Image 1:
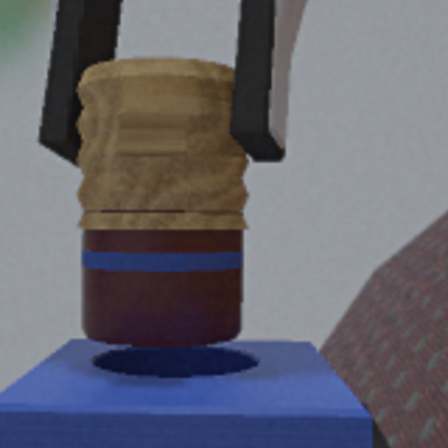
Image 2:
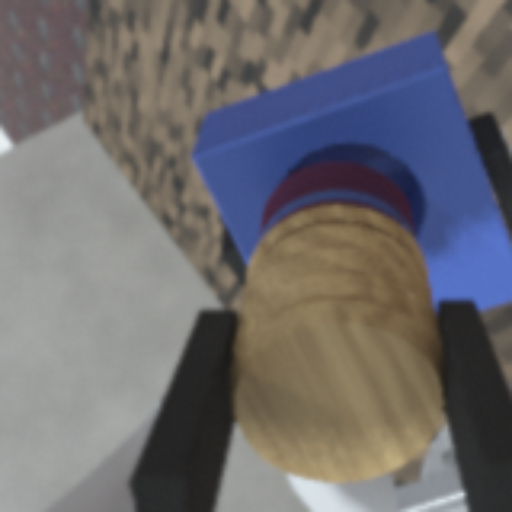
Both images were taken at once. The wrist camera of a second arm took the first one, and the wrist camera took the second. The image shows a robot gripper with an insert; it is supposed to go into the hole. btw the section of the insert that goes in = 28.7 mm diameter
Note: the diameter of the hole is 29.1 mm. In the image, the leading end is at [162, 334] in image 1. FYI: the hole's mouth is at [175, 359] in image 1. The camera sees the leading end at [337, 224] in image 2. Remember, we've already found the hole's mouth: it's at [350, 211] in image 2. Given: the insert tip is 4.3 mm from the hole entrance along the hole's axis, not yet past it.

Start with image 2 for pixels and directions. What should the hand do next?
Shift the insert 3 mm right. Then guide it straight in.
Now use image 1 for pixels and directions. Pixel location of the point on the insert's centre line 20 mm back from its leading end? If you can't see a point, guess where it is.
[163, 222]
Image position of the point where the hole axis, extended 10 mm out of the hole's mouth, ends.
[176, 302]
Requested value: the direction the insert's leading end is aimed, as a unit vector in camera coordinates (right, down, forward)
[-0.01, 1.00, 0.00]
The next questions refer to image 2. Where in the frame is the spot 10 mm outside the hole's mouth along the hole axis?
[351, 240]
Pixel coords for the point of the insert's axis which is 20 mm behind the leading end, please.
[337, 289]
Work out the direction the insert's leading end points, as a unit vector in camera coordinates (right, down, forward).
[-0.02, -0.39, 0.92]
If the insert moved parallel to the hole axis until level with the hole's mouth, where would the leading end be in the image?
[337, 212]
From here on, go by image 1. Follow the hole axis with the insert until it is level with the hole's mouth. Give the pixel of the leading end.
[162, 358]
